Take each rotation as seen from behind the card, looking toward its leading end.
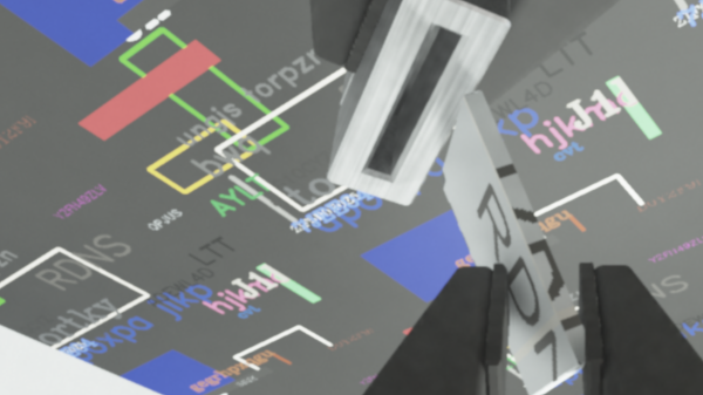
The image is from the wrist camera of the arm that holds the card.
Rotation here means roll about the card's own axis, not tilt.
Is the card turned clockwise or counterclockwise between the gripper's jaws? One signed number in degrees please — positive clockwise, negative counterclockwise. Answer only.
14

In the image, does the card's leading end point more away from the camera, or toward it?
away
